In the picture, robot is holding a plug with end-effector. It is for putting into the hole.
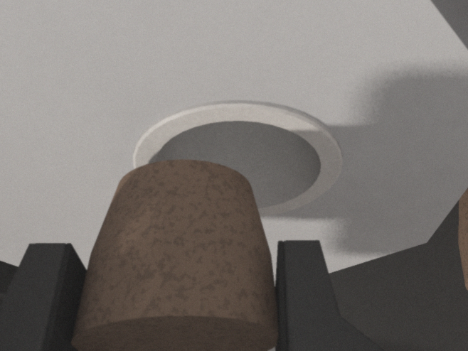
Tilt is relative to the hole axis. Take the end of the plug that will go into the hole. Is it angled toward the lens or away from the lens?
Toward the lens
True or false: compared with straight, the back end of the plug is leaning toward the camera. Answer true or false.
false
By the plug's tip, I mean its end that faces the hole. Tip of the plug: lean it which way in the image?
Right
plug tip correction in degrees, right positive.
2
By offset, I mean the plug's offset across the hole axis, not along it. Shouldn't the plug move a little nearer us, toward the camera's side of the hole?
Yes
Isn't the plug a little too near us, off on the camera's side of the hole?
No
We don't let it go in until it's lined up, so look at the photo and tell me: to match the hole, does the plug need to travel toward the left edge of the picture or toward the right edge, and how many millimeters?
Toward the right edge, 8.6 mm
